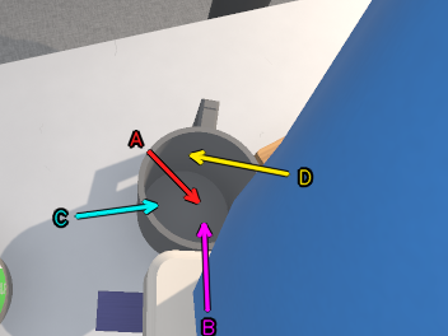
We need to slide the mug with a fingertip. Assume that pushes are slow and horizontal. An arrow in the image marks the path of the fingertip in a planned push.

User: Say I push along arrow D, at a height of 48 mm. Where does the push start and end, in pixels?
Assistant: From (287, 173) to (191, 155)

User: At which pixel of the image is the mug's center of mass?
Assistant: (191, 193)

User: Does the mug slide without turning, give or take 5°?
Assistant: No.
